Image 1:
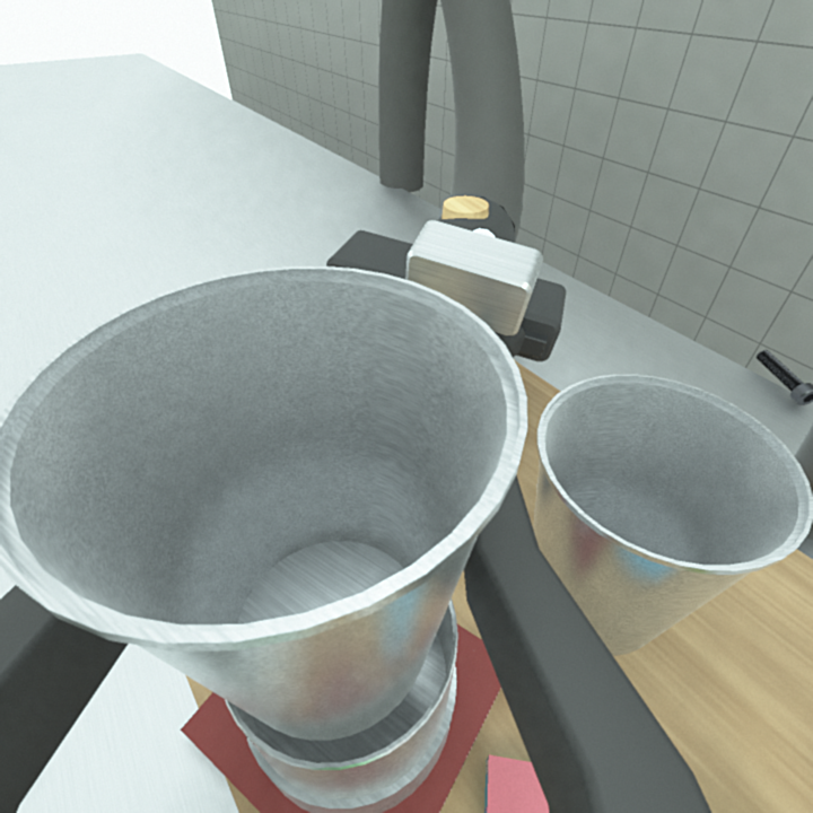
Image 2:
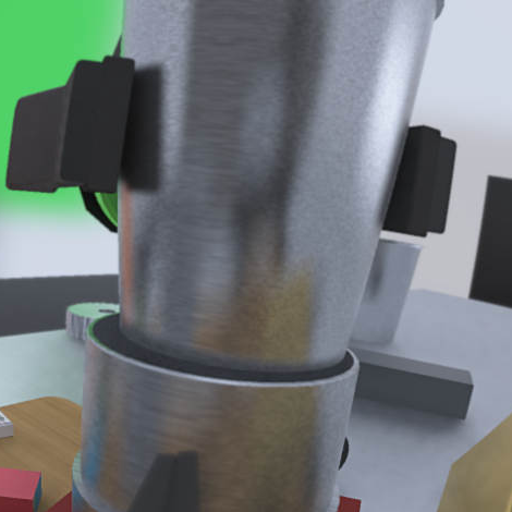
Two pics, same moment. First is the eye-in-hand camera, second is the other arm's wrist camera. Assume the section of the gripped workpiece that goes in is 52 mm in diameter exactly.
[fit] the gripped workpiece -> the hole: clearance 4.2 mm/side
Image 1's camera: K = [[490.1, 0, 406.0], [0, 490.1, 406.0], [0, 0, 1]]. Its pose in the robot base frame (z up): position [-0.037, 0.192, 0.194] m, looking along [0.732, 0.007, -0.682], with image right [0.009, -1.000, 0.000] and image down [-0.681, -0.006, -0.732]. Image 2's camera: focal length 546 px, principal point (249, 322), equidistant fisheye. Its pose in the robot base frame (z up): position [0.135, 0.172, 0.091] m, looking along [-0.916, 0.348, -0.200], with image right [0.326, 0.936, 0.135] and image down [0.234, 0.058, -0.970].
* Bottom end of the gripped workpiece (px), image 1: (331, 625)
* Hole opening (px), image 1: (340, 626)
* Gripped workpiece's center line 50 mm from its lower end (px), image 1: (305, 517)
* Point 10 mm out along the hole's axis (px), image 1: (336, 609)
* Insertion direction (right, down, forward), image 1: [0.00, 0.73, 0.68]
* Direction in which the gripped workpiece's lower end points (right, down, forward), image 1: [0.00, 0.73, 0.68]
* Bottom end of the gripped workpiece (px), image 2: (232, 336)
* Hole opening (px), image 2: (224, 338)
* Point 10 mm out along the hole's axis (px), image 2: (229, 296)
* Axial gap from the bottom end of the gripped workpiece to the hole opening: 0.6 mm
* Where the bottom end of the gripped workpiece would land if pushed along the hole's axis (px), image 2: (232, 339)
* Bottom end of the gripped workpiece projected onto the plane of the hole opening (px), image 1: (332, 626)
